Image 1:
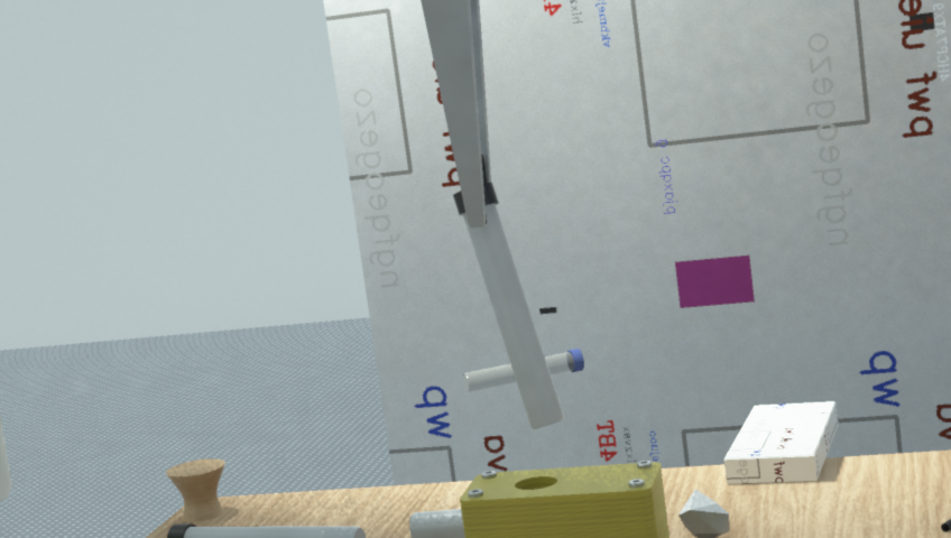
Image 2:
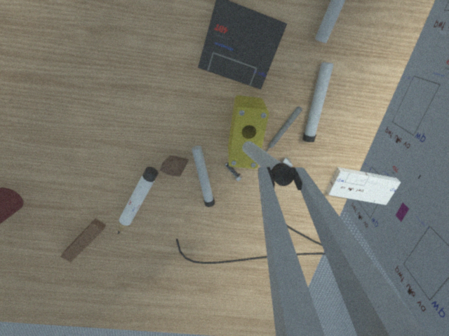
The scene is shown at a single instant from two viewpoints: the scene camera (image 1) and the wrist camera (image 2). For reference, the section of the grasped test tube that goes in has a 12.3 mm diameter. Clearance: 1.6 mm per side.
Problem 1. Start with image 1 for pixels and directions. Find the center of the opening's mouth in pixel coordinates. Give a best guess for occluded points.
[536, 483]

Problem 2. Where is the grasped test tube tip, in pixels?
[548, 424]

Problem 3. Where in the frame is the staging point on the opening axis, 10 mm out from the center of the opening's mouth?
[532, 455]

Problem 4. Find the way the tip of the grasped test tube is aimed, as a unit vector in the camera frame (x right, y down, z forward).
[0.30, 0.95, -0.07]

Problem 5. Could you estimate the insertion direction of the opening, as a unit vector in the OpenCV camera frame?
[0.13, 0.98, 0.16]

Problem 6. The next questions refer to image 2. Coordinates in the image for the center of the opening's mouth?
[248, 132]

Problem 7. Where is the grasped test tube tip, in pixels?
[248, 147]

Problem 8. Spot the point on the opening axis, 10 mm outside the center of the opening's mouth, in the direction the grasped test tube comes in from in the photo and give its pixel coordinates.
[249, 135]

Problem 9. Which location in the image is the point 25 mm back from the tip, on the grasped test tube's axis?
[256, 153]

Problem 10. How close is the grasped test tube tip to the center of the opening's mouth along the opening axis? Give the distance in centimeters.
2.13 cm

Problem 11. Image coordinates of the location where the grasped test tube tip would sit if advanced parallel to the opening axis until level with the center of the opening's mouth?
[246, 138]

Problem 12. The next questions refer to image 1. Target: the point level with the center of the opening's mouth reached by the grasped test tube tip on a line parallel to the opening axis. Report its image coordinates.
[556, 482]

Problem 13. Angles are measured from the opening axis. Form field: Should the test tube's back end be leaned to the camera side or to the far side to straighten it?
The back end should be leaned 13° to the camera side.

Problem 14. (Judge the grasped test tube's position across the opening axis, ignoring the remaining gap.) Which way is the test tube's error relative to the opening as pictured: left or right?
Right

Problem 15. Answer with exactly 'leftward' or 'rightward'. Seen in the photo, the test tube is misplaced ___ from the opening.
rightward

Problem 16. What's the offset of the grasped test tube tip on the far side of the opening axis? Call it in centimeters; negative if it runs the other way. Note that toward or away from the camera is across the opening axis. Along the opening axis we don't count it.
-0.30

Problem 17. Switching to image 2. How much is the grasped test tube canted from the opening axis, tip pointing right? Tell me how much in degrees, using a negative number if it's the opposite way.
-14

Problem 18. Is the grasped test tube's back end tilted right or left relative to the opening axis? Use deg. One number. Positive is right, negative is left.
14
